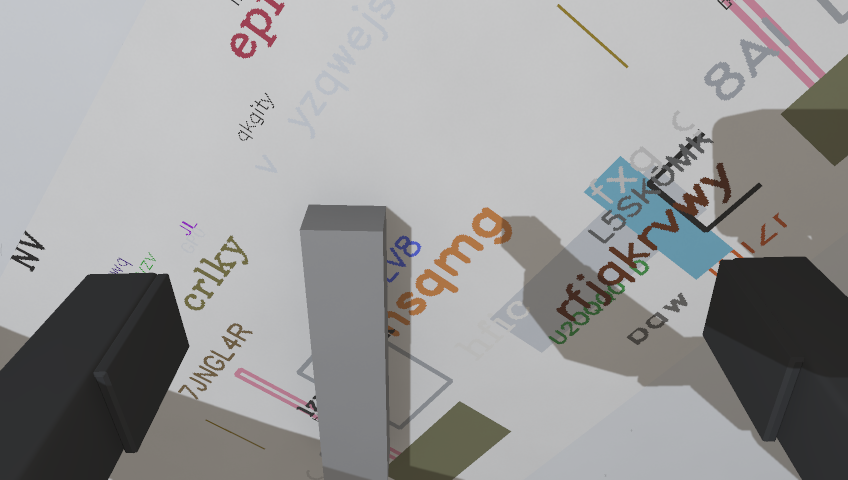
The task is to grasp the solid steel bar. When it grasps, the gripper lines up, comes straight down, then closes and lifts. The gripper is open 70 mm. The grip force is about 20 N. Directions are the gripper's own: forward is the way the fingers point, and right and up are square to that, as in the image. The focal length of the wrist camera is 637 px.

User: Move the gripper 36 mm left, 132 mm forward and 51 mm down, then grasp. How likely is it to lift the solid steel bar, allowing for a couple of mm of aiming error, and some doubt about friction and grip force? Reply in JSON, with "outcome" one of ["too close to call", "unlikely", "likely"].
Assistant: {"outcome": "too close to call"}
